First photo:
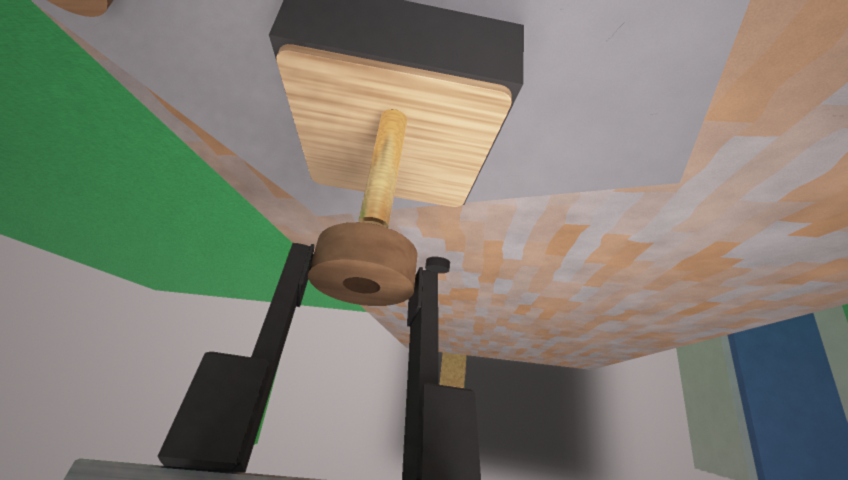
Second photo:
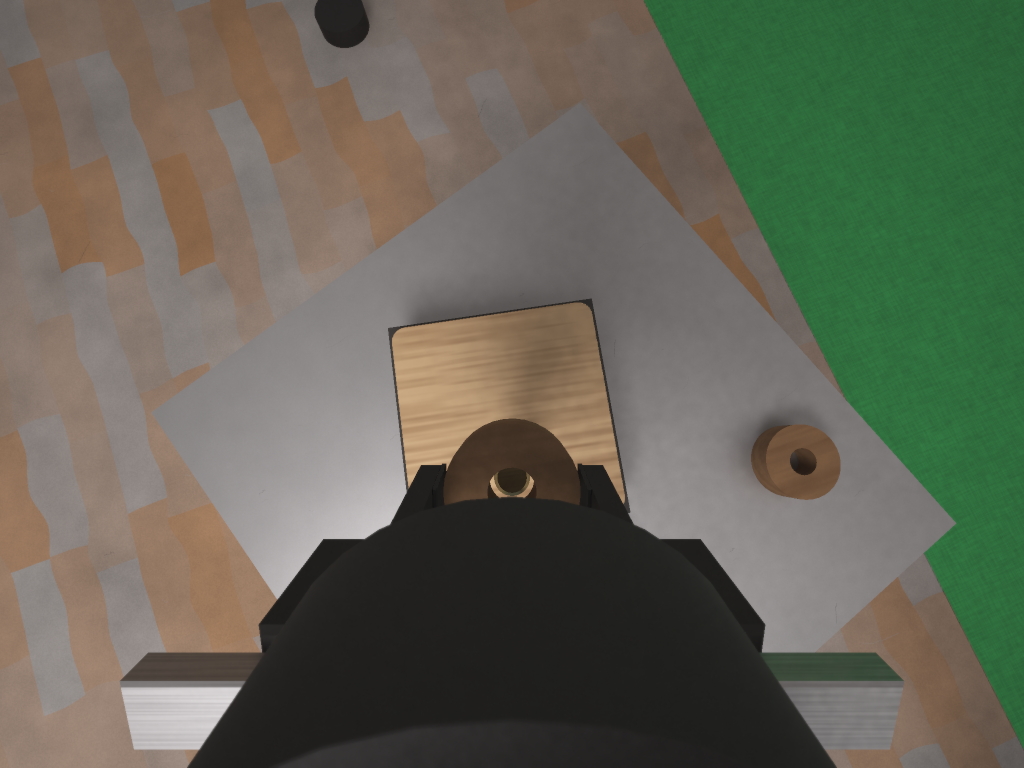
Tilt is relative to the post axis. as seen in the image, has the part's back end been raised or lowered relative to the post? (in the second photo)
it's been lowered.
